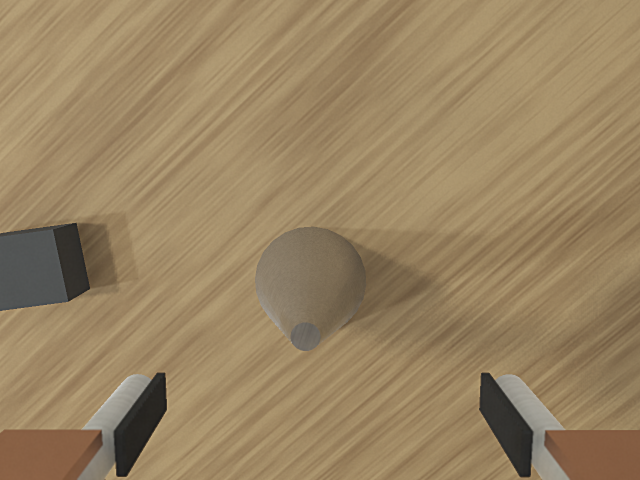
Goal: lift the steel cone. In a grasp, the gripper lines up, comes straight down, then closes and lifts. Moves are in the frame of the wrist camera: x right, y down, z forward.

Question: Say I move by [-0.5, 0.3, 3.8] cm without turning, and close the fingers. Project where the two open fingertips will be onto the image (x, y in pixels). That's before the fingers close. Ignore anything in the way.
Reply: [183, 369] and [428, 369]

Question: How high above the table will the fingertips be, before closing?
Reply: 4.4 cm

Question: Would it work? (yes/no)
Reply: no
